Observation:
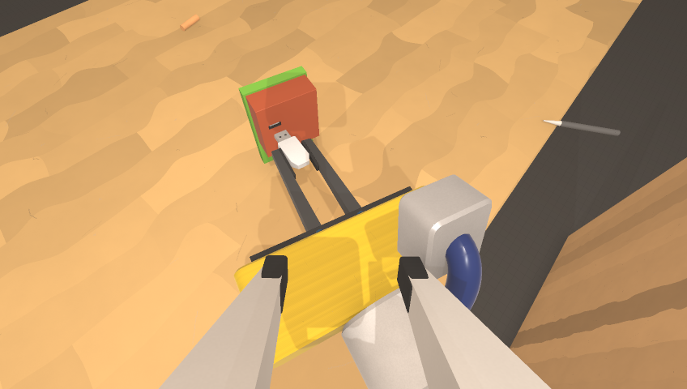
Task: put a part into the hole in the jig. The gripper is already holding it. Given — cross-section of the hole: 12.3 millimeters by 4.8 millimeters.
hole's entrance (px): [274, 125]

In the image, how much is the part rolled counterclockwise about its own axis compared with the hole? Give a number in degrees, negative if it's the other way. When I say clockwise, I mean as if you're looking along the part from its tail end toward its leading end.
-4
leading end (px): [280, 133]
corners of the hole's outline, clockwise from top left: [268, 126], [280, 121], [281, 124], [269, 129]

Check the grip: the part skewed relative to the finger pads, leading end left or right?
left
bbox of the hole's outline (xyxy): [268, 121, 281, 129]

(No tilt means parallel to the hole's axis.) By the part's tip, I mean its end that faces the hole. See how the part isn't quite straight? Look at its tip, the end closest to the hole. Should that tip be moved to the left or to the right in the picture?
Right
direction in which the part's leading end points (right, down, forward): [-0.56, -0.71, 0.42]
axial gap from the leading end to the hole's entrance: 10.5 mm
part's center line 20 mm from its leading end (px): [290, 147]
